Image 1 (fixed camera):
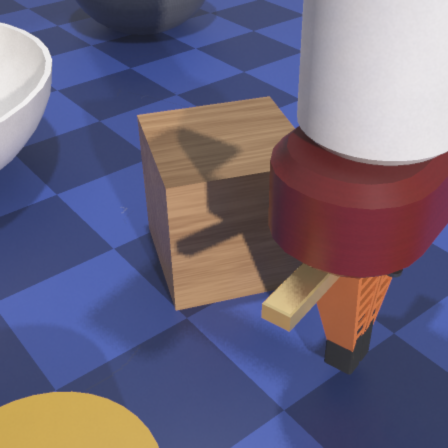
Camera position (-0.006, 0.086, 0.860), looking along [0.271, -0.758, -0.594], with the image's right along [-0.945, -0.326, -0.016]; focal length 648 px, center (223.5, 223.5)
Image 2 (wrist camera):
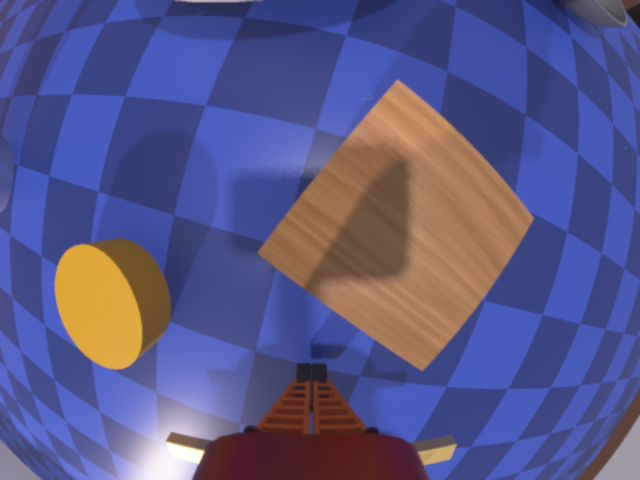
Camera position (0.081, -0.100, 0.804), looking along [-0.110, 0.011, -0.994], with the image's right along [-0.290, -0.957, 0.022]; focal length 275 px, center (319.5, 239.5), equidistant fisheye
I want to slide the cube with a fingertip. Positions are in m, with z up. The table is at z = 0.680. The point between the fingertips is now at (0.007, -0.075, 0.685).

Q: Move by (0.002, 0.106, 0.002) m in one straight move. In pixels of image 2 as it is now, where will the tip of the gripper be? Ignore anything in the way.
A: (145, 395)

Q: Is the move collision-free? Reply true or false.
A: true

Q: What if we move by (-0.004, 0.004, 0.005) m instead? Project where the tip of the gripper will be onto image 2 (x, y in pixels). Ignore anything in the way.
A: (306, 384)
